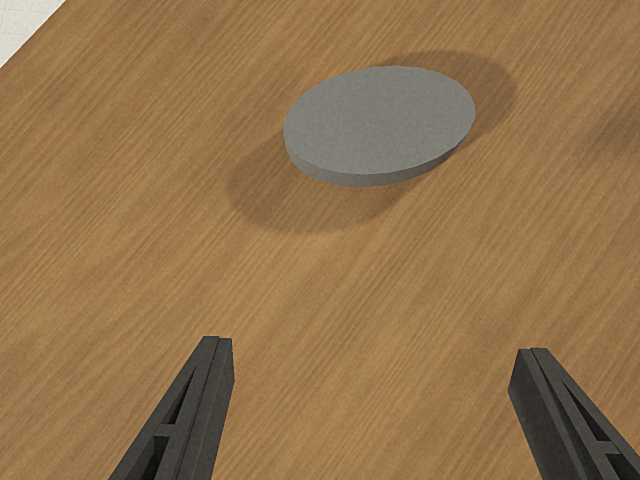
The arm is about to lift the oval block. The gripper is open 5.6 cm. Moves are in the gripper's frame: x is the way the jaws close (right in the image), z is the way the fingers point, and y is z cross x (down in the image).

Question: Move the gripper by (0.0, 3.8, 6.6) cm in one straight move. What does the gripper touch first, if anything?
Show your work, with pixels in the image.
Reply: Path of the gripper's tip: (372, 364) to (354, 317)
Height above the table: 8.5 cm to 1.1 cm
Nothing is in the way.
Answer: Nothing

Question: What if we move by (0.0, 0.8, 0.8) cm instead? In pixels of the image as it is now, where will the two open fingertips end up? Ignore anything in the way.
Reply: (241, 364) and (494, 373)

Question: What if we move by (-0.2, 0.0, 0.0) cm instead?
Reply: (221, 358) and (499, 368)
